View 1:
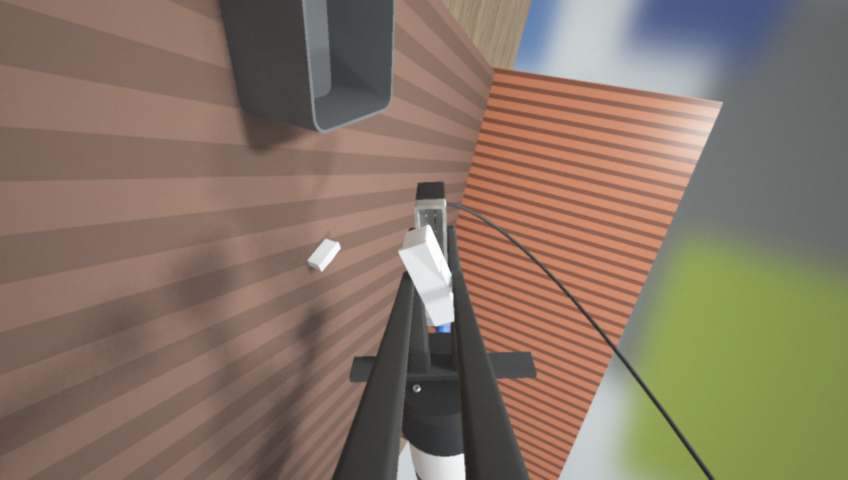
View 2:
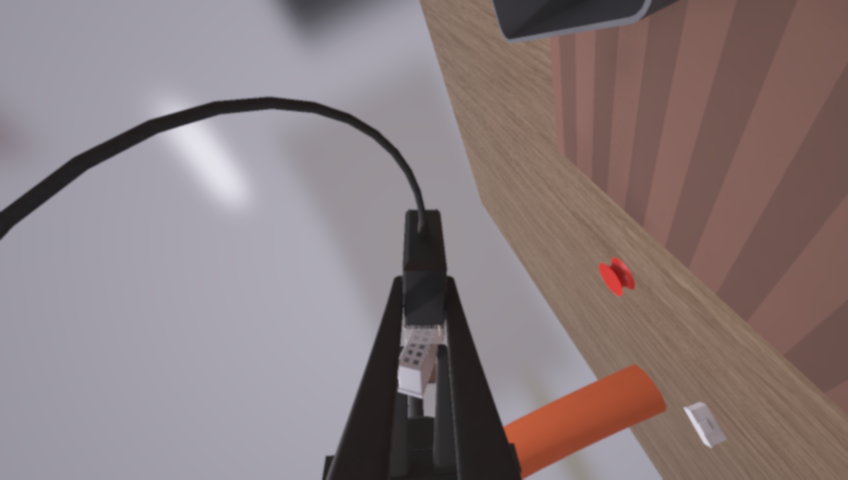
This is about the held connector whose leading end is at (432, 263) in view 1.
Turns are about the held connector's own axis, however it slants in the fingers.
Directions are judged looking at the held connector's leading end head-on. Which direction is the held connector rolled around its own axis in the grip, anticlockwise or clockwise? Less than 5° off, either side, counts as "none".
Clockwise
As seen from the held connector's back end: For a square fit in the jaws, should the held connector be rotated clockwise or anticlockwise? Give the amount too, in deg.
Clockwise, 22°
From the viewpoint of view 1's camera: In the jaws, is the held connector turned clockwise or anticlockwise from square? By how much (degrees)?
Anticlockwise, 22°
